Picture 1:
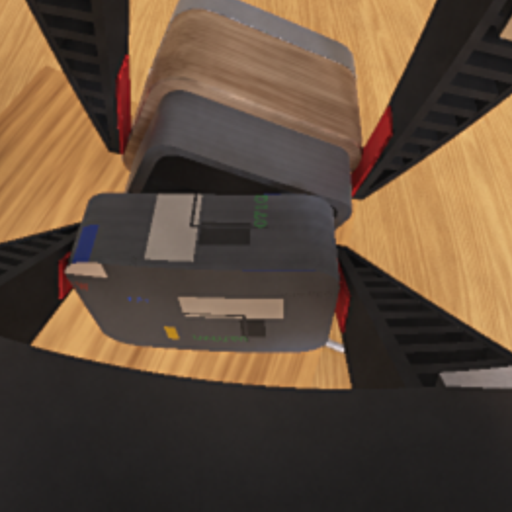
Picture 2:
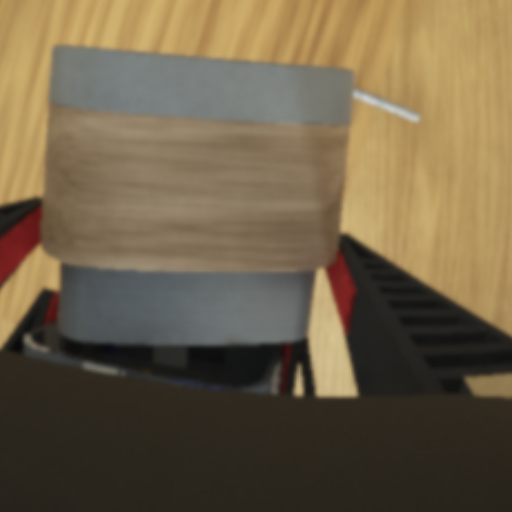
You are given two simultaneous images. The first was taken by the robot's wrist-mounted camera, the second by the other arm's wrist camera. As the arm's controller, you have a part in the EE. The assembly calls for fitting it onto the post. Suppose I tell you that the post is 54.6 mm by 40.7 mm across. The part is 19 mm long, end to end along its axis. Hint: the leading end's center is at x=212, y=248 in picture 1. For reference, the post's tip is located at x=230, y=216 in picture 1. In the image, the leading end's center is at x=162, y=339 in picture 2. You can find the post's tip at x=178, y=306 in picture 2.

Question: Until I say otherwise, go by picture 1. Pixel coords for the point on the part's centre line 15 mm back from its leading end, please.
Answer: x=207, y=300
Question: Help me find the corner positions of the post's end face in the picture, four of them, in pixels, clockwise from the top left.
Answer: x=152, y=138, x=361, y=207, x=286, y=270, x=114, y=218
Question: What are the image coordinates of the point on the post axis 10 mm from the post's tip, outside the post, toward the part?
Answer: x=225, y=249
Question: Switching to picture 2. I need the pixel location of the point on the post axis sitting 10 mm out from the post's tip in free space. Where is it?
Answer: x=175, y=342
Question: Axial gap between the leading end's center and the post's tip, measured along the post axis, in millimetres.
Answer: 9.9 mm
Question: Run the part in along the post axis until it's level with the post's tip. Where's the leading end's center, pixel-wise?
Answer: x=165, y=303
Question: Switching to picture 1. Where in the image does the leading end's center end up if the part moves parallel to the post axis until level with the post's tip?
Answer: x=217, y=216
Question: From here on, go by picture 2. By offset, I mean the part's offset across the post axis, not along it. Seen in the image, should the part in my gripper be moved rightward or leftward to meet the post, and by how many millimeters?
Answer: Rightward, 3.1 mm
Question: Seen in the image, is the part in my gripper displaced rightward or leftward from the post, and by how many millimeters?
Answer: Leftward, 3.1 mm
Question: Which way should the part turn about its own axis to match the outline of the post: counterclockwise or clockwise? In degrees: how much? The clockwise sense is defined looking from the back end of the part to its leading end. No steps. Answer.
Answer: Clockwise, 27 degrees
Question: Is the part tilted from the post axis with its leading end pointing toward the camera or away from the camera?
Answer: Away
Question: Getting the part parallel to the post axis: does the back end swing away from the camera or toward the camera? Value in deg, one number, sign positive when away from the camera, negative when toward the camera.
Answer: +5
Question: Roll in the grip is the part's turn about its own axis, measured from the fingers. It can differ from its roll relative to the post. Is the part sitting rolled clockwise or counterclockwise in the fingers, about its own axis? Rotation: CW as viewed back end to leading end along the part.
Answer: Counterclockwise
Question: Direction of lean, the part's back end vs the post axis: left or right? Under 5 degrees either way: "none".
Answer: none
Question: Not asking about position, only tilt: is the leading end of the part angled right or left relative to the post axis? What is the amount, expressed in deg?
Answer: Left, 1 degree
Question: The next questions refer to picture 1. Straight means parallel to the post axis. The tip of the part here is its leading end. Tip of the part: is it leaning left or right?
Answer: Left.
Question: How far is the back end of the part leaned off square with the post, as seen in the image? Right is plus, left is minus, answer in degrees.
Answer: 2°
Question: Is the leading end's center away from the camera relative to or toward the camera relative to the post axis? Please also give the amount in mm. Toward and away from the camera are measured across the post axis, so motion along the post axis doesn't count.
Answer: Away, 0.8 mm
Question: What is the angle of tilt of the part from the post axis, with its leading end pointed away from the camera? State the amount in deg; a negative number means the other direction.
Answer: +5
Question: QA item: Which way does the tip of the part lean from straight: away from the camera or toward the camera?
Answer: The tip leans 5° away from the camera.
